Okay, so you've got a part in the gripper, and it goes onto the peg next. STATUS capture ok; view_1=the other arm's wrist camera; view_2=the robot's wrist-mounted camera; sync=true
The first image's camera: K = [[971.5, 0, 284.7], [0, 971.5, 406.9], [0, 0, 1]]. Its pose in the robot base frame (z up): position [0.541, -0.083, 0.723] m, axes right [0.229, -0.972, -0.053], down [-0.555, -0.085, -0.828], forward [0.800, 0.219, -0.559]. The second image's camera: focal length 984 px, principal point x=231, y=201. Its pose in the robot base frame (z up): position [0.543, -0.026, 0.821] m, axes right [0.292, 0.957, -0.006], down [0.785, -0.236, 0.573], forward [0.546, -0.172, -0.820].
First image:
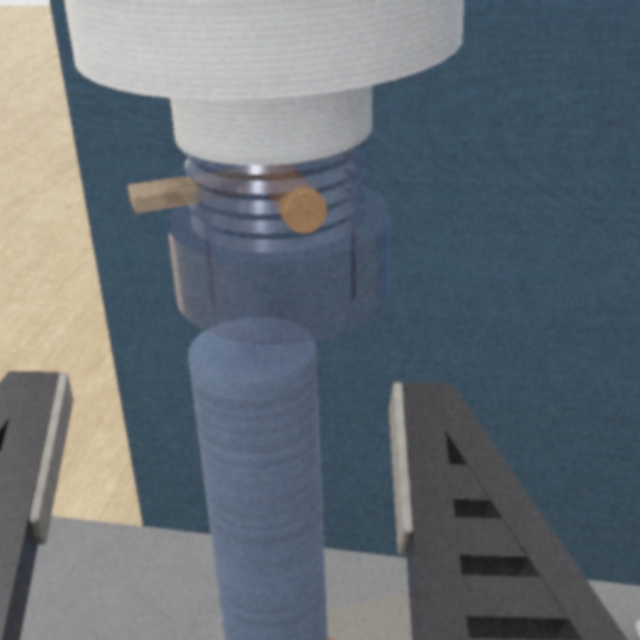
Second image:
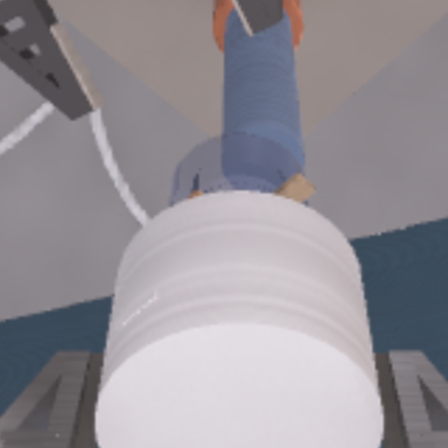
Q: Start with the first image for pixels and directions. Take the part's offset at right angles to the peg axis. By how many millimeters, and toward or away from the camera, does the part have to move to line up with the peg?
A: 2 mm away from the camera.
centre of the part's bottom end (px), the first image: x=283, y=291
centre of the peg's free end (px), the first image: x=252, y=348
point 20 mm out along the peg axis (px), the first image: x=239, y=199
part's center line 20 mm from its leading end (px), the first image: x=273, y=128
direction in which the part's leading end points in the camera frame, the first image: [0.05, 0.83, 0.56]
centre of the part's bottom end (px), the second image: x=239, y=191
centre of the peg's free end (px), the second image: x=262, y=162
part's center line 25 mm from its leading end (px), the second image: x=239, y=275
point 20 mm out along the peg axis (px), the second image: x=265, y=223
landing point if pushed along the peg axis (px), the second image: x=239, y=166
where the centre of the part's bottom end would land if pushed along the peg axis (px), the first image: x=287, y=352
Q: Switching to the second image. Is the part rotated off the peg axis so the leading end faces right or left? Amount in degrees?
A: 0.0°
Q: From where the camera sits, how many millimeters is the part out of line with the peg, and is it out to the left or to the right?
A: 5 mm, to the left
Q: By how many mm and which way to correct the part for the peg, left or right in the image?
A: 5 mm right
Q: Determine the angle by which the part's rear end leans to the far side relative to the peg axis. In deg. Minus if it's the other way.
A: 0.0
